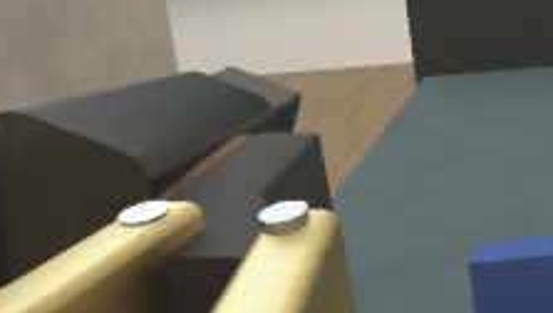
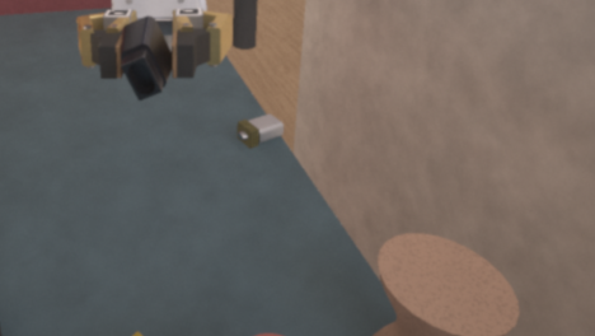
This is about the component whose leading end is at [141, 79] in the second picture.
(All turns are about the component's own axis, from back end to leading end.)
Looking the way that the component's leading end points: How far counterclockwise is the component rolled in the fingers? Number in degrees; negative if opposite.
-23

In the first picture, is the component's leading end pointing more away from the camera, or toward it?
away

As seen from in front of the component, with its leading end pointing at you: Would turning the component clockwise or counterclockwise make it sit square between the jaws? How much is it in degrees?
clockwise, 23 degrees

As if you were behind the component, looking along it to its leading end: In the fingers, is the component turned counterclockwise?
no
